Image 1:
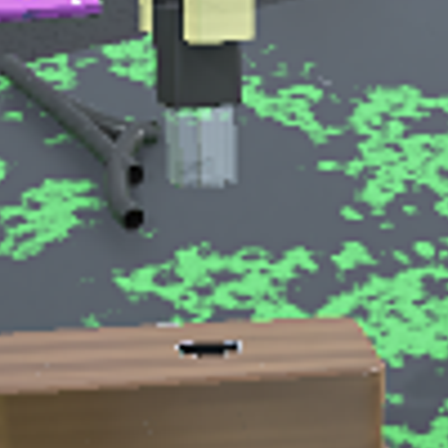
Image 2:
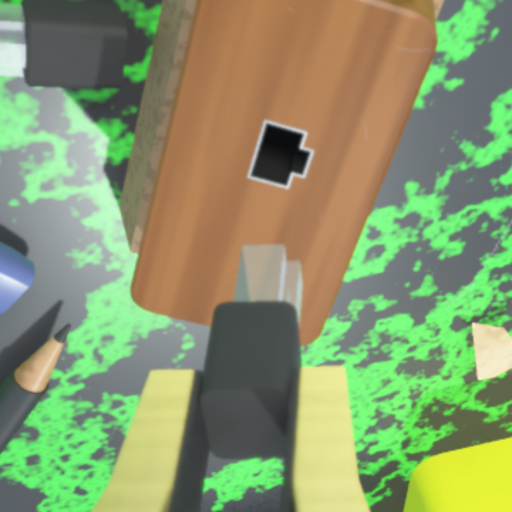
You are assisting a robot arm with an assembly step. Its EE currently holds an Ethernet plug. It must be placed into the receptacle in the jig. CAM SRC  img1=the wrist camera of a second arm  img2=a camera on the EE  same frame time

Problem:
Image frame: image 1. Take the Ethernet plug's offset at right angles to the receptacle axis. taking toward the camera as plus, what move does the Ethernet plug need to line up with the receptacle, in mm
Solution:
-1 mm
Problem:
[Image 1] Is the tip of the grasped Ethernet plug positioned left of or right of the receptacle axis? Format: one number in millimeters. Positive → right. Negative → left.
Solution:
0
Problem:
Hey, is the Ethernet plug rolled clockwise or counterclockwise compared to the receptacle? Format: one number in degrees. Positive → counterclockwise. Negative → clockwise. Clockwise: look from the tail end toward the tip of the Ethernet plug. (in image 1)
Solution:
20
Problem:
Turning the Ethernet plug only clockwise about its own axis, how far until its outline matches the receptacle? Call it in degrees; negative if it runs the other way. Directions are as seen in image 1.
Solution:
20
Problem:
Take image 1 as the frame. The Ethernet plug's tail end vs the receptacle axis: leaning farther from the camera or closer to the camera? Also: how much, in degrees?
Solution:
0 degrees
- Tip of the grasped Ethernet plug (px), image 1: (202, 182)
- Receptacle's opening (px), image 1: (209, 348)
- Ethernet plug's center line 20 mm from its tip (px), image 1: (198, 76)
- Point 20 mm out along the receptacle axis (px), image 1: (205, 252)
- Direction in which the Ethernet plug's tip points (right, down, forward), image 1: [0.02, 0.90, 0.45]
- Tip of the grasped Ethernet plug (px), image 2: (266, 272)
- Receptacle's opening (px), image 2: (276, 155)
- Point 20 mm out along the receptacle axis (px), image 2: (268, 218)
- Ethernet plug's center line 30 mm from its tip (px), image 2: (250, 408)
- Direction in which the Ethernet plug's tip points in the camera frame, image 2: [-0.03, -0.66, 0.75]
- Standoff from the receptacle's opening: 34 mm
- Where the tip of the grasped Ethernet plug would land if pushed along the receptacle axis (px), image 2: (281, 157)
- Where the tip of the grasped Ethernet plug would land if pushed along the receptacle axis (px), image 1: (208, 349)
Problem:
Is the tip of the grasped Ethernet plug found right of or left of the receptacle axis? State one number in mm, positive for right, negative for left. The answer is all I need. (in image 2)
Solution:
1
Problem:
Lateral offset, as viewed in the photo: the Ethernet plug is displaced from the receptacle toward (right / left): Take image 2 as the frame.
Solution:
Right
